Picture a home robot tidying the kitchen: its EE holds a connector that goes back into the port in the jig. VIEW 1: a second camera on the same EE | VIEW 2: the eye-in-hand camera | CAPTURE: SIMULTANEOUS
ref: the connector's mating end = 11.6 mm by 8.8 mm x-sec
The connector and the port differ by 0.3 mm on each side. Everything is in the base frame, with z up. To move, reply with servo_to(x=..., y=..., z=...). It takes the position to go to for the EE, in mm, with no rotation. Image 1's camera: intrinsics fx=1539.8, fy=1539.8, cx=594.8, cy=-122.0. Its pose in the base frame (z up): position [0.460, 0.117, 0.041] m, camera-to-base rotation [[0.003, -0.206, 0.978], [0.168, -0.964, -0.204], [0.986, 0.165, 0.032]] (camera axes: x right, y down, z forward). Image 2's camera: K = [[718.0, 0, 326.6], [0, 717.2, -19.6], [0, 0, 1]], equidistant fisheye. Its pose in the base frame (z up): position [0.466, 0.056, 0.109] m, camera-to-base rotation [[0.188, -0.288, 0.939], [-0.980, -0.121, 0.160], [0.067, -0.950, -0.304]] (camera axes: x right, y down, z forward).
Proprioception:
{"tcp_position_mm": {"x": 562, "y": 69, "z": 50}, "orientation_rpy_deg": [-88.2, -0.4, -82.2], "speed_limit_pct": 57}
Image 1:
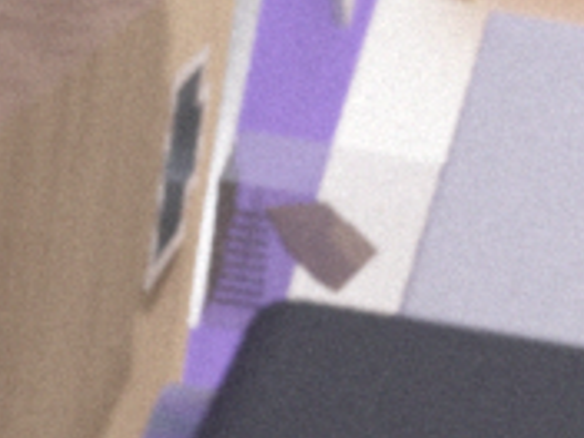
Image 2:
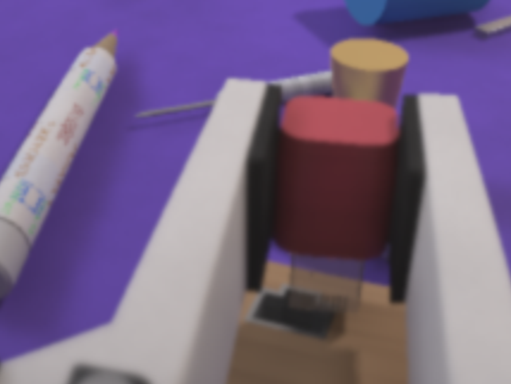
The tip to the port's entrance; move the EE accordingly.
servo_to(x=560, y=74, z=47)
